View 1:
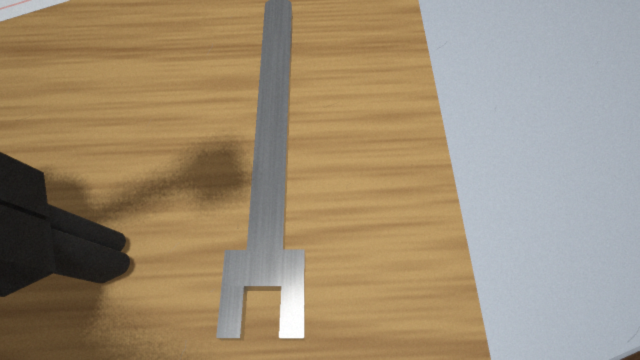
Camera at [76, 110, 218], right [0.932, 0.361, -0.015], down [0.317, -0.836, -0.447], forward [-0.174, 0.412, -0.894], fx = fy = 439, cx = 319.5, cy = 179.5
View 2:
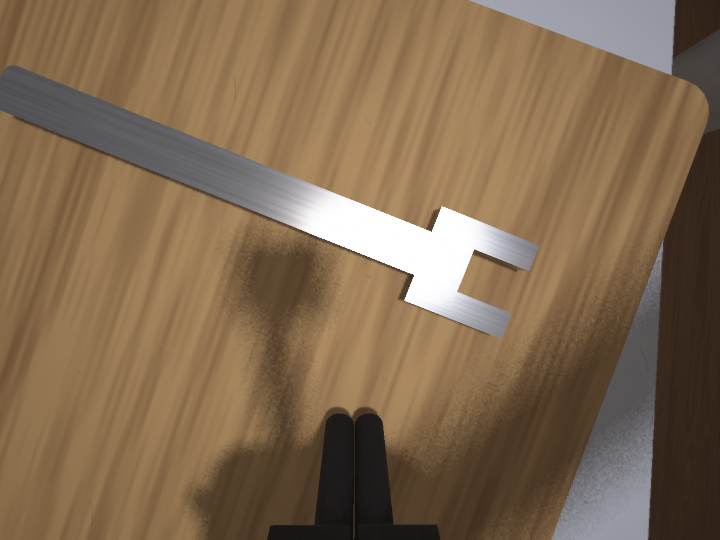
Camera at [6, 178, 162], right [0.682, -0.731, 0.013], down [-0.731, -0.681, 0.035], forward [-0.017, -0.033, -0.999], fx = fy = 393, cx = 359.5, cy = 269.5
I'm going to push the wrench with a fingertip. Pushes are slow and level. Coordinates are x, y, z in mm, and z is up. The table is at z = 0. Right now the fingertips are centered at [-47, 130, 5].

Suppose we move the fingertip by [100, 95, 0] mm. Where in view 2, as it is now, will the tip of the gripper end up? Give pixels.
[350, 86]

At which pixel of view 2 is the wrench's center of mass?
[290, 201]

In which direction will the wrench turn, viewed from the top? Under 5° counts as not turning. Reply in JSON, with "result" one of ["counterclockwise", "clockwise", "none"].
{"result": "counterclockwise"}
